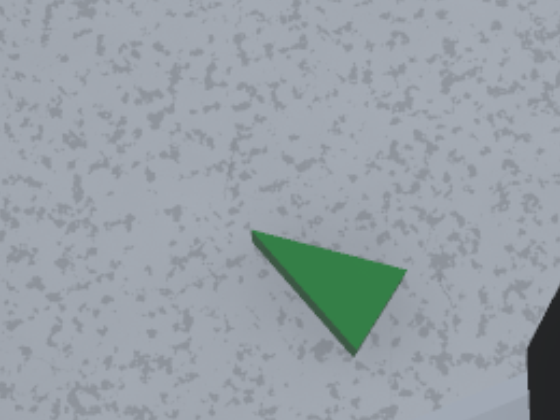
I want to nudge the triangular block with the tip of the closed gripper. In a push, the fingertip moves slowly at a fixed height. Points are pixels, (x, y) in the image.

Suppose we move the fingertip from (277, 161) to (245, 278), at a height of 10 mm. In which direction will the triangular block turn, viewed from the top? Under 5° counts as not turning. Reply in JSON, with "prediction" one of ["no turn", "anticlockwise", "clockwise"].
{"prediction": "anticlockwise"}
